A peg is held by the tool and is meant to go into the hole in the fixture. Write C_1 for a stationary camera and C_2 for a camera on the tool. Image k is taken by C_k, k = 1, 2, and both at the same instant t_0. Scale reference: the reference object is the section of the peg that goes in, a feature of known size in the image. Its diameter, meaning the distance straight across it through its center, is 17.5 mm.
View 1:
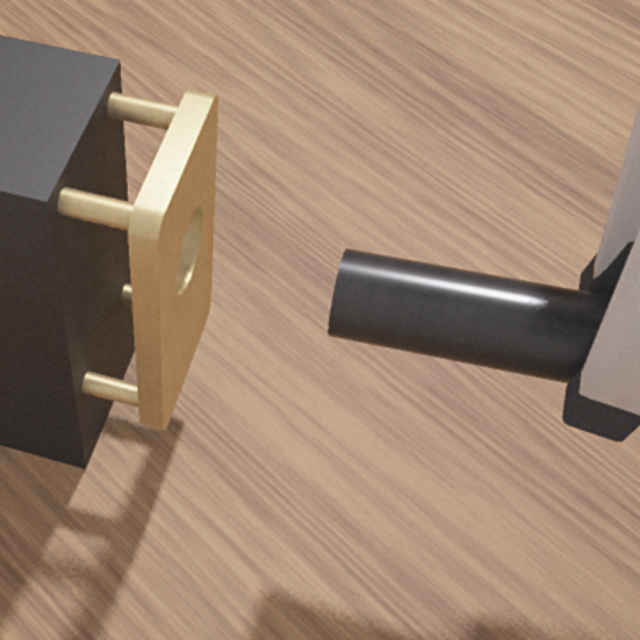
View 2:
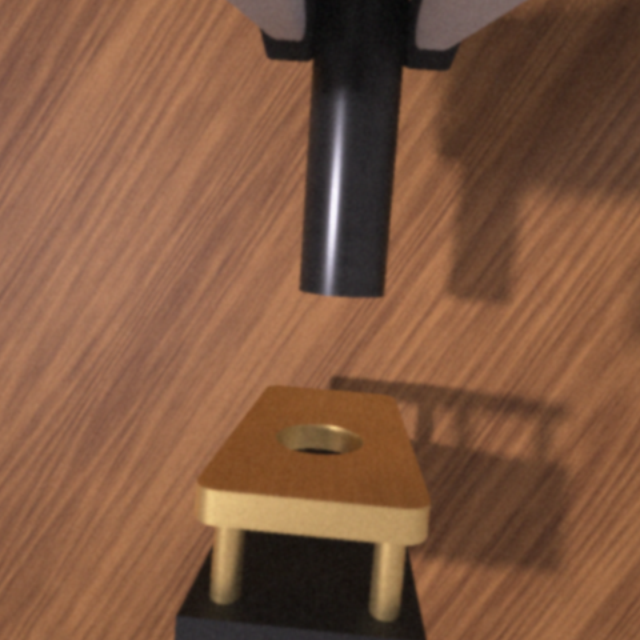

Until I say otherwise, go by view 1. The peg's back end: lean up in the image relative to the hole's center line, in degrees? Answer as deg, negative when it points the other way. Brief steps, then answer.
Tip at (337, 292)
30 mm back along its center line: (494, 322)
If it were straight, that would be at (491, 329)
The difference has a component of 7.7 px up in the image
At about 5.28 px/mm, that's 7.7 / 5.28 = 1.5 mm
Its back end leans asin(1.5 / 30) = 3° that way, so its tip points down in the image
So: 3
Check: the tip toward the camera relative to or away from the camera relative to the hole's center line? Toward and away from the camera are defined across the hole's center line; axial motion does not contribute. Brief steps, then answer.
View 1: tip at (337, 292), hole at (190, 250)
View 2: tip at (341, 292), hole at (319, 438)
Let g be the gap along the axis, d the offset away from view 1's camera, and s the offset downward in view 1
s ≈ 1.3 mm
In view 1 it looks 30.0 mm out along the axis: 0.98 g + 0.19 d = 30.0
In view 2 it looks 2.1 mm across the axis (right is positive): -0.59 d + 0.8 s = 2.1
Solving: g = 31.0 mm, d = -1.8 mm
So: toward
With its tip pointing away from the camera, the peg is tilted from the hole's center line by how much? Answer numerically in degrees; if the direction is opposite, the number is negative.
3
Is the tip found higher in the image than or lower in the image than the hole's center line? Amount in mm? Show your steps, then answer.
Tip at (337, 292), hole at (190, 250)
Gap along the axis ≈ 30.9 mm
Pushed straight in, it lands at (187, 256)
Its miss has a component of 6.6 px down in the image
Scale that way ≈ 4.98 px/mm
Offset = 6.6 / 4.98 = 1.3 mm
So: lower, 1.3 mm
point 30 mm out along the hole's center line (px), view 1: (335, 284)
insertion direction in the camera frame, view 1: [-0.95, -0.24, 0.18]
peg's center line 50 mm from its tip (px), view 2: (360, 31)
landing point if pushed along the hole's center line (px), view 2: (329, 439)
